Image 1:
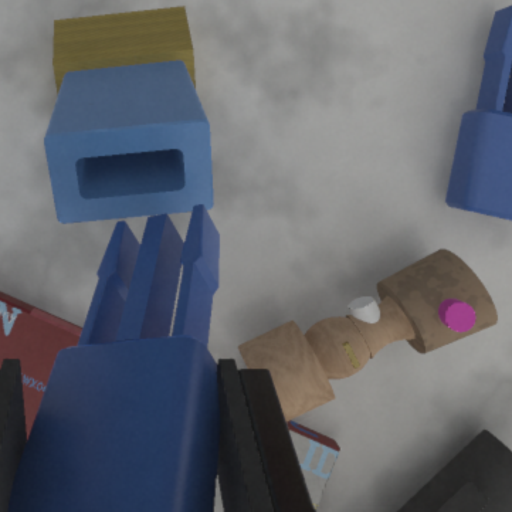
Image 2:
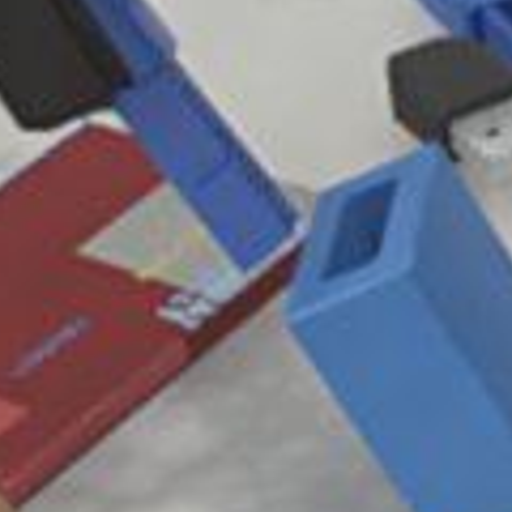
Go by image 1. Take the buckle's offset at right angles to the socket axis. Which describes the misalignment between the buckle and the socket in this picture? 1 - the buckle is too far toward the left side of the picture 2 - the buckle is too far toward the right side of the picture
2
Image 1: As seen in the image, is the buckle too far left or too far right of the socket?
Too far right
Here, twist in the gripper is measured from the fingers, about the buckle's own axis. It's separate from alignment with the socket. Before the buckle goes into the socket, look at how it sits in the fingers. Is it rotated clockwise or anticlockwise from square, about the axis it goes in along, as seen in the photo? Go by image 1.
It's rotated anticlockwise from square.
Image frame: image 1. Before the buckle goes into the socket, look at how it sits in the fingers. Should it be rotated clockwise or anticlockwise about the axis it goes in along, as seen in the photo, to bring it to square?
It should be rotated clockwise.
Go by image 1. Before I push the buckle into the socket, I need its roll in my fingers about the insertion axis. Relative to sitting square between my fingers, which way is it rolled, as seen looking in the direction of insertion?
Counterclockwise
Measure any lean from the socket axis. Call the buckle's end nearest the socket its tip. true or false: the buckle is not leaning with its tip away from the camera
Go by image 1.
true
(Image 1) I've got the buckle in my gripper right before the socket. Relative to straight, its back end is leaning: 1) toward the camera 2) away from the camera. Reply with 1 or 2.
2
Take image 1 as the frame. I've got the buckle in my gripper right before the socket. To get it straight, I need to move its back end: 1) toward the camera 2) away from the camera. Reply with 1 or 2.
1
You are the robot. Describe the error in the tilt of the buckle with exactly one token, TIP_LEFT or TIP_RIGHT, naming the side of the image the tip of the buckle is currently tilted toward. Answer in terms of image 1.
TIP_RIGHT
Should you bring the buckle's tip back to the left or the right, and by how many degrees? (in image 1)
The left, 14°
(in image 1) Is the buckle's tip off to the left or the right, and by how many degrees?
The right, 14°
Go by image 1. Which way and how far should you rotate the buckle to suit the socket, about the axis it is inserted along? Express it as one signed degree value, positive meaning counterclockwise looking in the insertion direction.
-20°
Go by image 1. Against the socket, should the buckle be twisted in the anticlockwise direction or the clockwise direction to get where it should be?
clockwise
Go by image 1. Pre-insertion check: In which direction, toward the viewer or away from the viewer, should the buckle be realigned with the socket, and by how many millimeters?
Toward the viewer, 8 mm
